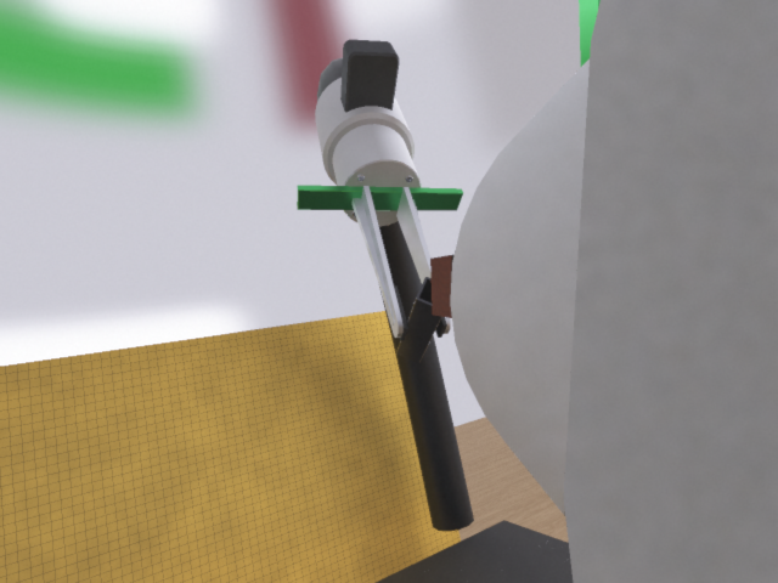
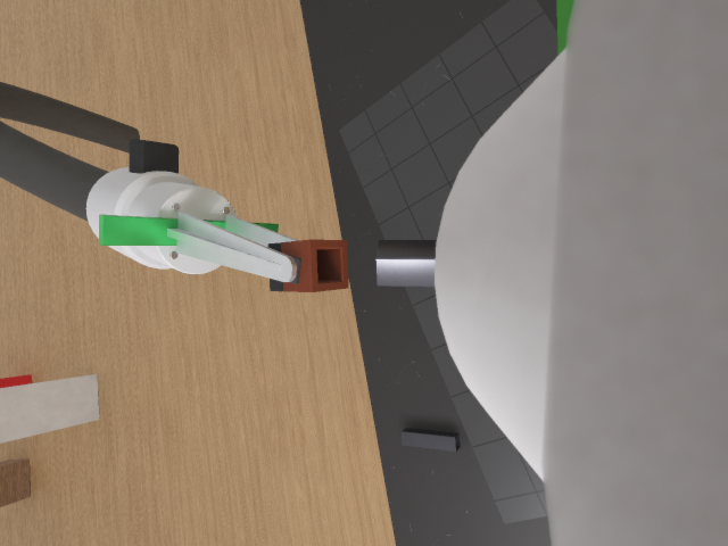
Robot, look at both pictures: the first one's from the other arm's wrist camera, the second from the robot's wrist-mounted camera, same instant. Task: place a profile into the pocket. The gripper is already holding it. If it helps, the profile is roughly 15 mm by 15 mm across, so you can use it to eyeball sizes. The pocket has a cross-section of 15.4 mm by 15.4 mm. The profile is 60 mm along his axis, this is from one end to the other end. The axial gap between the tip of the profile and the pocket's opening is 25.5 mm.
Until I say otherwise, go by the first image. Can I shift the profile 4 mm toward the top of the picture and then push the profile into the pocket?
Not yet. Swing the profile's rear end 34° toward the top of the picture and 6° to the near side, pivoting on its tip. Turn it 32° clockwise, as seen from its rear end. Then make that move, and guide it straight in.
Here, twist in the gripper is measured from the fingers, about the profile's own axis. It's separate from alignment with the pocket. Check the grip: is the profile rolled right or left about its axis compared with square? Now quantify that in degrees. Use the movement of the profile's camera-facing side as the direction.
left, 33°
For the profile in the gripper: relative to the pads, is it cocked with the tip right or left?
left
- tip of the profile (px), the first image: (435, 293)
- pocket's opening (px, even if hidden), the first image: (457, 285)
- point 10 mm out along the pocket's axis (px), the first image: (448, 285)
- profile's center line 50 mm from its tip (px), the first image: (415, 340)
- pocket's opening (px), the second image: (330, 265)
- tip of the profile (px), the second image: (378, 262)
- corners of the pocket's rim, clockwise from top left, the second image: (317, 248), (341, 248), (342, 280), (318, 282)
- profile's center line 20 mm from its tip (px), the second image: (425, 263)
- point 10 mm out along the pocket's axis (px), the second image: (346, 264)
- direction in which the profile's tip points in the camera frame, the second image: [-0.99, -0.02, 0.11]
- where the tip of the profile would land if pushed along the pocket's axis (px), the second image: (336, 264)
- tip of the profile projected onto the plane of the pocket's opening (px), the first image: (457, 294)
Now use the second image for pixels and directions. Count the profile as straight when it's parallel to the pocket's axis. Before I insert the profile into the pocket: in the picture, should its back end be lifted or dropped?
Lifted
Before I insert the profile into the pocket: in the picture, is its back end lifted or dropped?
Dropped
